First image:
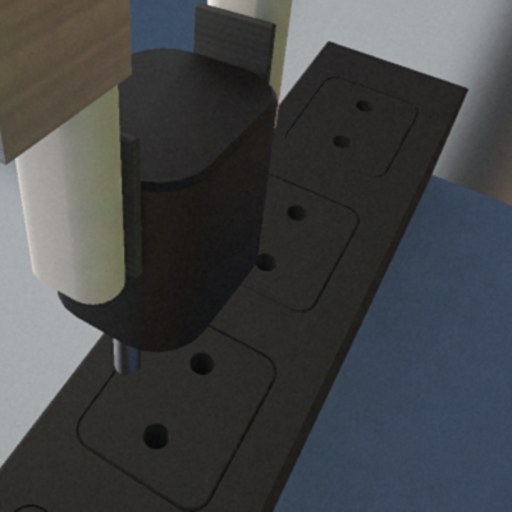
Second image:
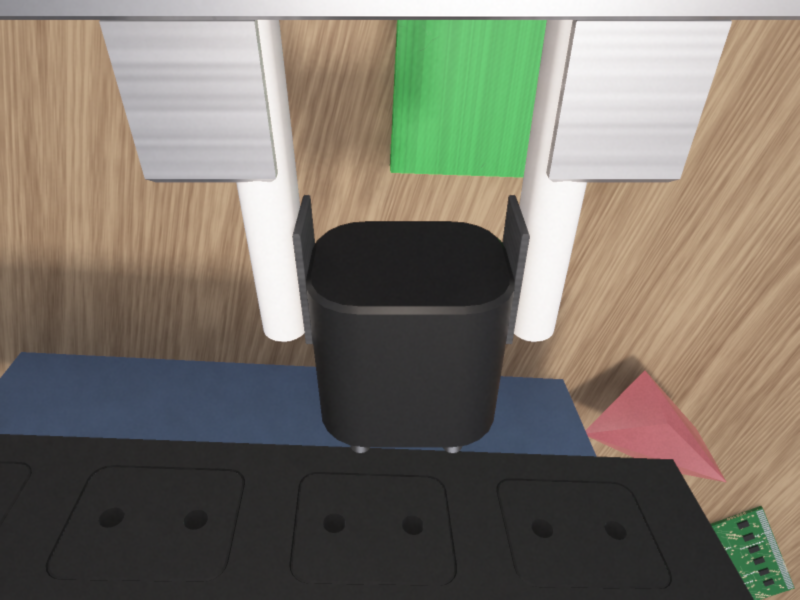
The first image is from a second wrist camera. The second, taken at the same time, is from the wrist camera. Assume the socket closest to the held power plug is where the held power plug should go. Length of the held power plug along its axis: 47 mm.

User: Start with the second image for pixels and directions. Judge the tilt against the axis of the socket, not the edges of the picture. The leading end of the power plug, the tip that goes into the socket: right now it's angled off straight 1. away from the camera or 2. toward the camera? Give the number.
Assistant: 1
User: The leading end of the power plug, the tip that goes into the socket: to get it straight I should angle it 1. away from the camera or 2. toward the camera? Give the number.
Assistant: 2
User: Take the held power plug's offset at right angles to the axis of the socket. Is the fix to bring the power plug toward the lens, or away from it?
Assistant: Away from the lens, 2.4 mm.
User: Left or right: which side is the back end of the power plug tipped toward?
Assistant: Left
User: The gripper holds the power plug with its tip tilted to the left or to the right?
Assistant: The tip is tilted to the right.
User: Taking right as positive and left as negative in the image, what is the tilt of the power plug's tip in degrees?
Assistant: 5°
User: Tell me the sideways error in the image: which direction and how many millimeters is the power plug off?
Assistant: Right, 4.6 mm
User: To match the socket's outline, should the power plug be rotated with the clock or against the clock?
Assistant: against
